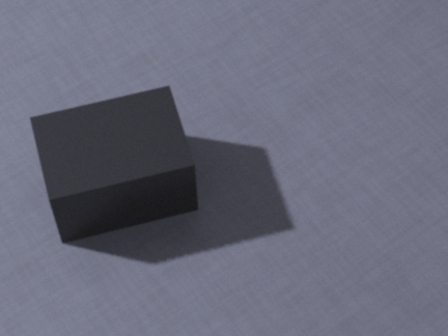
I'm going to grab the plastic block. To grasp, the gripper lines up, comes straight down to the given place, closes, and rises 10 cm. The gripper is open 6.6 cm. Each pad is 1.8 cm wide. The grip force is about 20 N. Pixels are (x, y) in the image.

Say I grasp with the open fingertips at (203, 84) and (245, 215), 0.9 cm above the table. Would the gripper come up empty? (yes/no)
yes
